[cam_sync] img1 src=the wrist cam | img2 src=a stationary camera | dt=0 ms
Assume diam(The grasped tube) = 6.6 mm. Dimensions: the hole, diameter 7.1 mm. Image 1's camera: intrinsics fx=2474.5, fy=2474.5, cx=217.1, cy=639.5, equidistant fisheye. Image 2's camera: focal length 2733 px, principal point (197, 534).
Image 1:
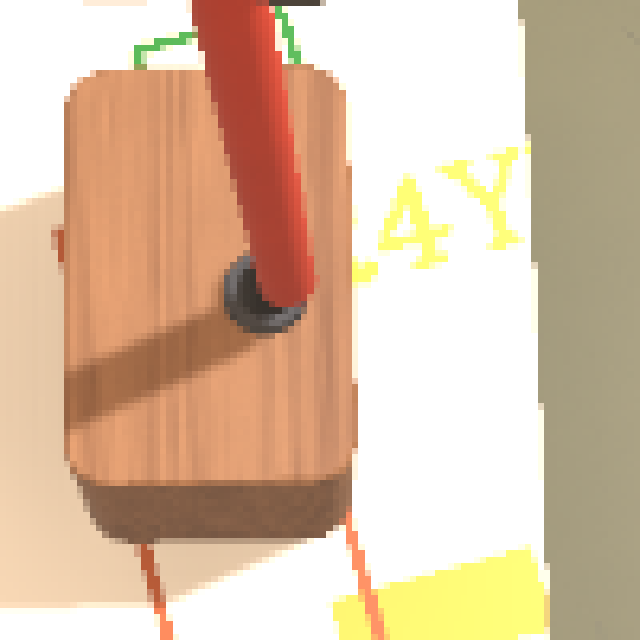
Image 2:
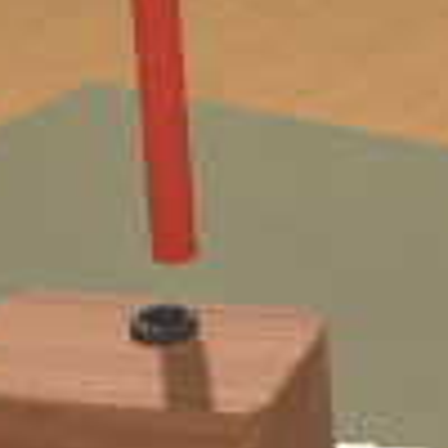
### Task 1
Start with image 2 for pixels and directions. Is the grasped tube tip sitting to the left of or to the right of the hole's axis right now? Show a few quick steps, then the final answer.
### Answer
Tip at (174, 254), hole at (162, 316)
Gap along the axis ≈ 8.9 mm
Pushed straight in, it lands at (180, 310)
Its miss has a component of 17.6 px to the right
Scale that way ≈ 6.84 px/mm
Offset = 17.6 / 6.84 = 2.6 mm
Answer: right
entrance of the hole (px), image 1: (265, 288)
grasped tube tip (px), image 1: (286, 280)
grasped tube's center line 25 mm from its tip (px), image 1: (274, 221)
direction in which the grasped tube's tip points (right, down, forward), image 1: [0.08, 0.11, 0.99]
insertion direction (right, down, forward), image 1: [0.03, 0.15, 0.99]
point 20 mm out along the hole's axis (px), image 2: (149, 189)
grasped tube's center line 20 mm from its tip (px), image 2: (164, 127)
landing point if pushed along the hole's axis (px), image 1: (287, 302)
